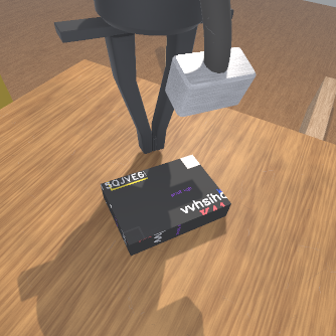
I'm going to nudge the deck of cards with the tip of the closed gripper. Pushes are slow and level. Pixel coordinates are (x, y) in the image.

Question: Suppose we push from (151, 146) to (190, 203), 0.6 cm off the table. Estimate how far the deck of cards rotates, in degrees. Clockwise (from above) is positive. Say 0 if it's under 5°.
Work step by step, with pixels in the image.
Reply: In the image, it goes mostly down.
The center of mass is at (164, 200).
The push's line passes right of the center of mass.
Pushing down, right of the center of mass, turns it clockwise.
Answer: 31
